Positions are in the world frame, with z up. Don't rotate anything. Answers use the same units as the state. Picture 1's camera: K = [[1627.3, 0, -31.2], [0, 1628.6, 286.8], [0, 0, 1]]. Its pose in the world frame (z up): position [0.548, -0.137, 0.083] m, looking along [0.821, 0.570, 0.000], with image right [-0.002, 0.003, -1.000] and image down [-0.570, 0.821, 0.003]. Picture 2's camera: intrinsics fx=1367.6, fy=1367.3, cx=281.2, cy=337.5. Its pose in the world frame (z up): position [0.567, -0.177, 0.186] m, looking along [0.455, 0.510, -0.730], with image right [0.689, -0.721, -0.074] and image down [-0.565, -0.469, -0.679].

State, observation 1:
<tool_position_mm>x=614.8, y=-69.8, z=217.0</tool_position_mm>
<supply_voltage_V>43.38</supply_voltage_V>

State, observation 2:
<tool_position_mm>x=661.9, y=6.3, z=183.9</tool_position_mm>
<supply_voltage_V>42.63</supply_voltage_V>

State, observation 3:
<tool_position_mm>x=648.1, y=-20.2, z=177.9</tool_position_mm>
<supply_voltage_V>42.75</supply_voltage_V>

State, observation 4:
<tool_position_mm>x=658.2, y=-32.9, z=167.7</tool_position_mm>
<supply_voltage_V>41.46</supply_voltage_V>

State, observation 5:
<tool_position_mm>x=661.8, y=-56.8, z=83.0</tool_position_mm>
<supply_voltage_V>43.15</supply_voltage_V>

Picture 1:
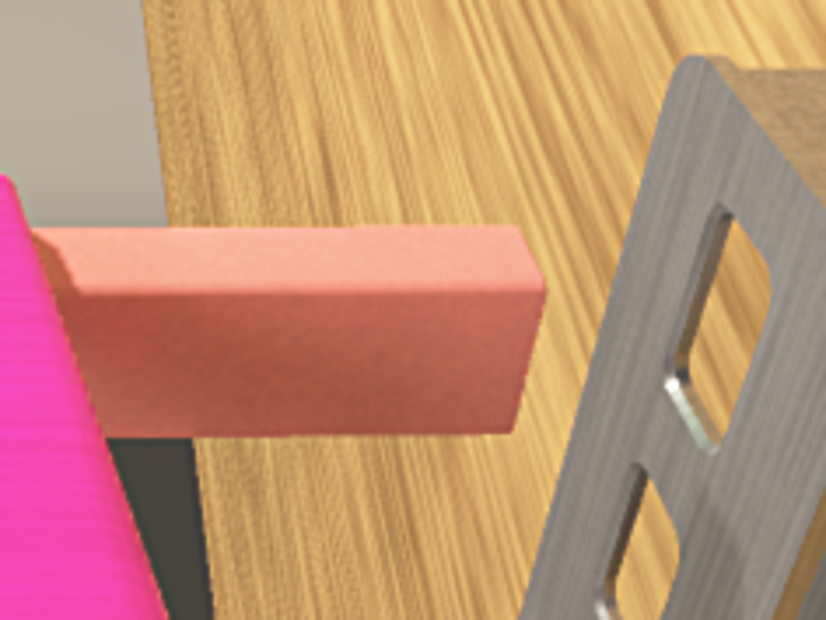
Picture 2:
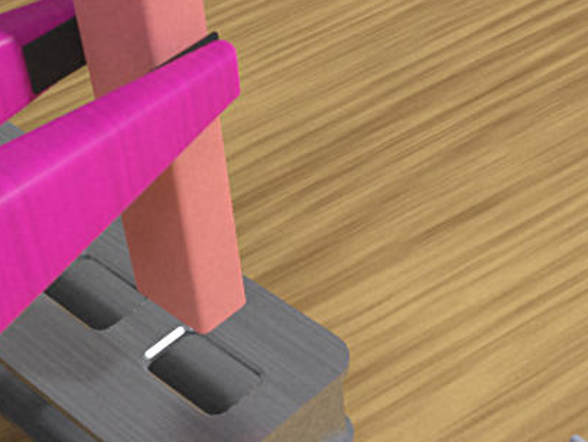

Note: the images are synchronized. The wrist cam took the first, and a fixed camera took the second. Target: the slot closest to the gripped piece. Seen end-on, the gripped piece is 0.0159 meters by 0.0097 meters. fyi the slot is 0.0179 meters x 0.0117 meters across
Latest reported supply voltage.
43.15 V
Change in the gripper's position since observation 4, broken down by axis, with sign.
x=3.6, y=-23.9, z=-84.7
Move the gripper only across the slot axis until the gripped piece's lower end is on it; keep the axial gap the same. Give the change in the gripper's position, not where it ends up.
x=-0.5, y=-0.3, z=0.0
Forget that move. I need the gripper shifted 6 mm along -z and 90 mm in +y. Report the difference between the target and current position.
x=0.0, y=90.0, z=-6.0
